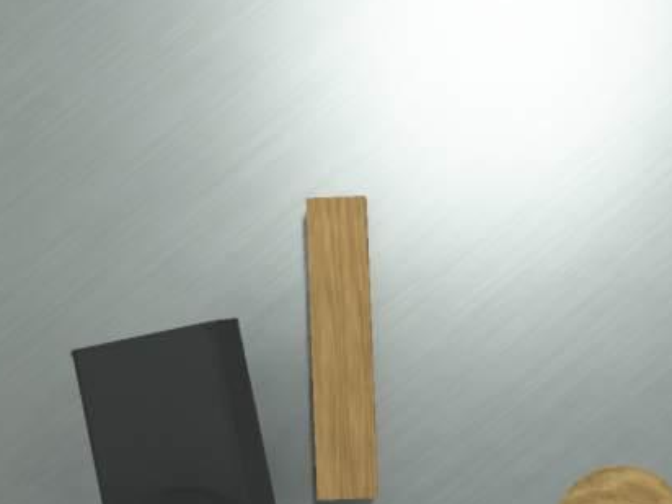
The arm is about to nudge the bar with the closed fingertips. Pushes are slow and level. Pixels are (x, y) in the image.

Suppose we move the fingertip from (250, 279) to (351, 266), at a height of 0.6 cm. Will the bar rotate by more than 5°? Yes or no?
Yes

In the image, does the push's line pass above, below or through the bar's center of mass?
Above it

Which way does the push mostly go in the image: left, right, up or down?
right
